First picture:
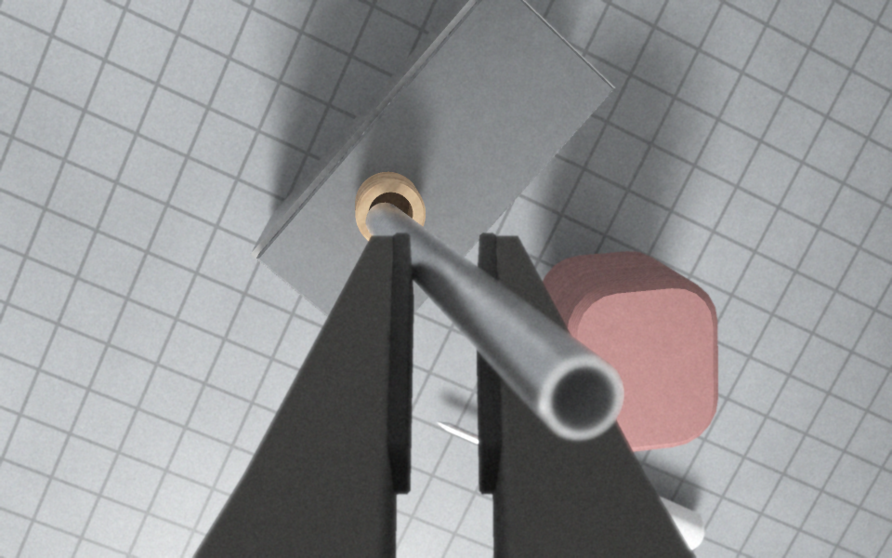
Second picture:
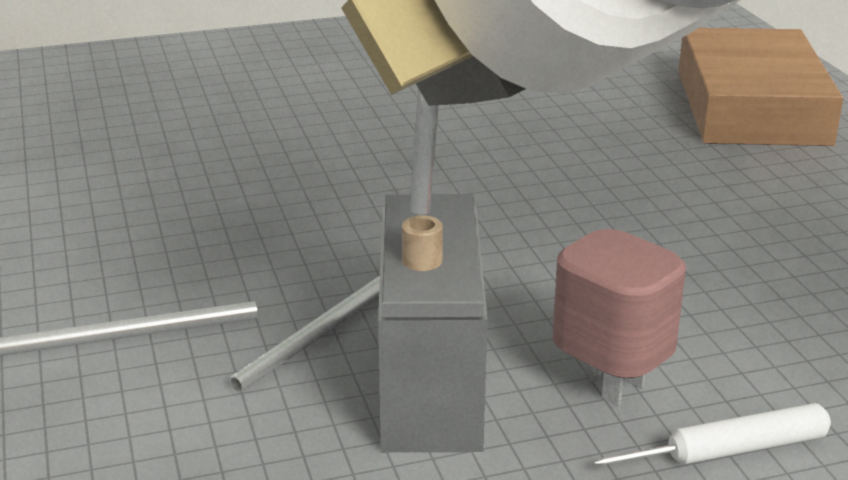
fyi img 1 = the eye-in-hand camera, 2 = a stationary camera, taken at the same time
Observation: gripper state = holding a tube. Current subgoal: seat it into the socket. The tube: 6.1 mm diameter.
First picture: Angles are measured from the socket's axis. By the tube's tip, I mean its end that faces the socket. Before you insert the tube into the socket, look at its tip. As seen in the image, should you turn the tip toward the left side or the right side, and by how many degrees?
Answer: The right side, 6 degrees

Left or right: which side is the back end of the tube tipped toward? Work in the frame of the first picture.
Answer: Right

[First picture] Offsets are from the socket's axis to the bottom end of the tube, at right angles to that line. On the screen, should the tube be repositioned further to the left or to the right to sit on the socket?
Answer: It should be repositioned further to the right.

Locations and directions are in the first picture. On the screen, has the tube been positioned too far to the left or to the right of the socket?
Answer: It has been positioned too far to the left.

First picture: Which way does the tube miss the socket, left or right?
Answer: left
